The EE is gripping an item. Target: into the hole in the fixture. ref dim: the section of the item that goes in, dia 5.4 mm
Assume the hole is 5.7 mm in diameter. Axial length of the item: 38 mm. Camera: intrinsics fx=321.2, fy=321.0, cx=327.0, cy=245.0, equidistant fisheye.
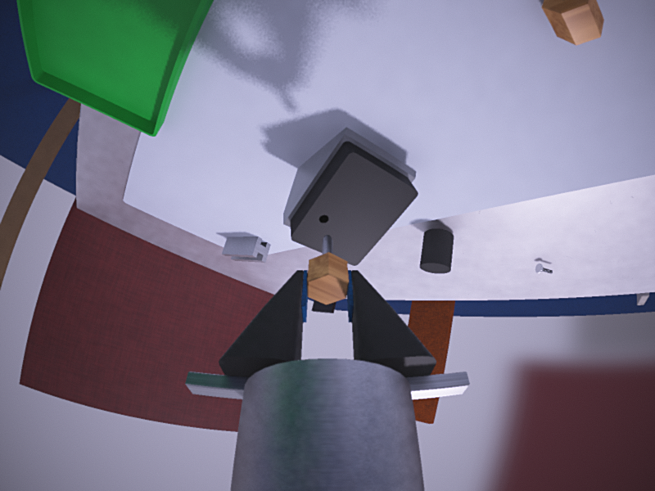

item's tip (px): [327, 237]
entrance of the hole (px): [323, 219]
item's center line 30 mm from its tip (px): [327, 278]
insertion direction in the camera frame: [-0.12, -0.63, 0.77]
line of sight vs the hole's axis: 35°
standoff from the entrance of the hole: 17.7 mm
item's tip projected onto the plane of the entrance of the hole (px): [323, 218]
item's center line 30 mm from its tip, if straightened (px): [335, 278]
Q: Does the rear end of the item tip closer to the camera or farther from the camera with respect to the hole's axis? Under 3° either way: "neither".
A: neither
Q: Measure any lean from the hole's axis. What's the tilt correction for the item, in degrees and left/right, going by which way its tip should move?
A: 7° left
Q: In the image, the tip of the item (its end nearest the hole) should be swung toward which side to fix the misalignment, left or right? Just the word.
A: left
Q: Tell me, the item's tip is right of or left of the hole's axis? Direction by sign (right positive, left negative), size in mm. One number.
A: -0.1
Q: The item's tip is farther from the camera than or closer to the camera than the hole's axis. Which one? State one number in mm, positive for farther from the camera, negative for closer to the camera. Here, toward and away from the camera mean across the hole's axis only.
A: -0.6
